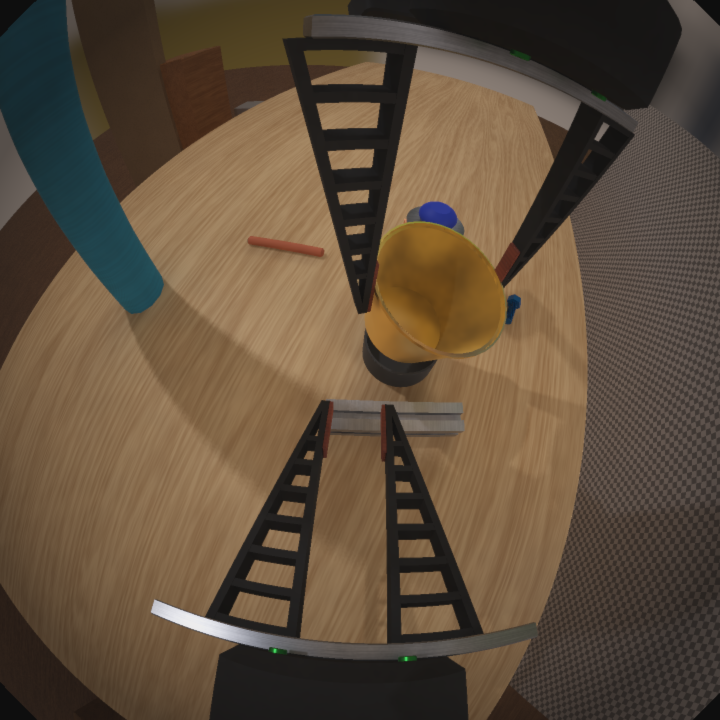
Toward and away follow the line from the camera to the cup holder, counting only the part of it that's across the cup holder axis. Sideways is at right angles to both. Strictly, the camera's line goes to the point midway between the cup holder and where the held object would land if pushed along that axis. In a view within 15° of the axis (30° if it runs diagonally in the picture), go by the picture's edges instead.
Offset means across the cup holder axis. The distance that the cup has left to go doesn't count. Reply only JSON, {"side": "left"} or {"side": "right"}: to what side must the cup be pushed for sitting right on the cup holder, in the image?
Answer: {"side": "right"}
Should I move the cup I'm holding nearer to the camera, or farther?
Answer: I should move it farther.
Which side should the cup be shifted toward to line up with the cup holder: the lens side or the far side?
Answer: the far side
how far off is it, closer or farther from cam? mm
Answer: closer, 8 mm
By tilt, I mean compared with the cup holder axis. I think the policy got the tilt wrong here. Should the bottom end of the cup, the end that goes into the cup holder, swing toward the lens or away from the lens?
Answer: toward
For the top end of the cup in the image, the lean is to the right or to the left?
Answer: right
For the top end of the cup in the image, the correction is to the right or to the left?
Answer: left
